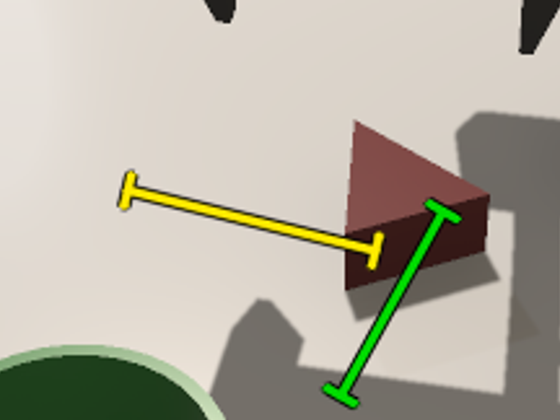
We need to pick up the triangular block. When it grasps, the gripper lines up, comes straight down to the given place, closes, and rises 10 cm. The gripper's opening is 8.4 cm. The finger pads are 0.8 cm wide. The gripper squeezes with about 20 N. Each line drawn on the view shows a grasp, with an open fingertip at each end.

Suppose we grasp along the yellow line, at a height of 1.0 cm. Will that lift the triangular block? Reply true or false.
false
